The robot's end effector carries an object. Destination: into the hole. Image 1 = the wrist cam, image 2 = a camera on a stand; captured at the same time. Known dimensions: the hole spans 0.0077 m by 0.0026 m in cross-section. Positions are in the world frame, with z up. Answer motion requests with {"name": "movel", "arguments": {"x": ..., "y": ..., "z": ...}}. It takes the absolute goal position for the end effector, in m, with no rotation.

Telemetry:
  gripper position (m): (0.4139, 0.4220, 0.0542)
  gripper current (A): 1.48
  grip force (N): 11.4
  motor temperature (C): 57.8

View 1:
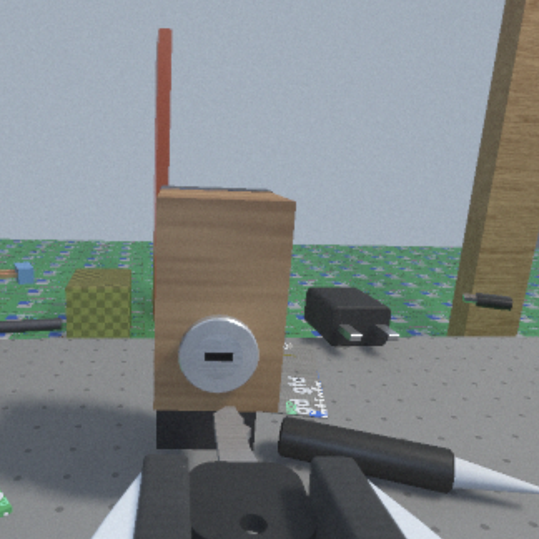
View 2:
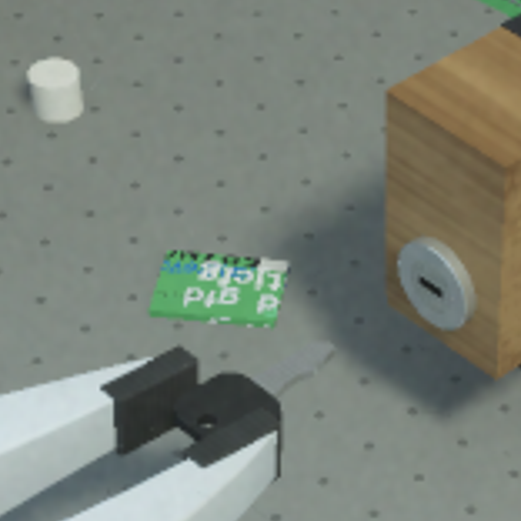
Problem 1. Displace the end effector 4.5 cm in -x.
{"name": "movel", "arguments": {"x": 0.3689, "y": 0.4220, "z": 0.0542}}
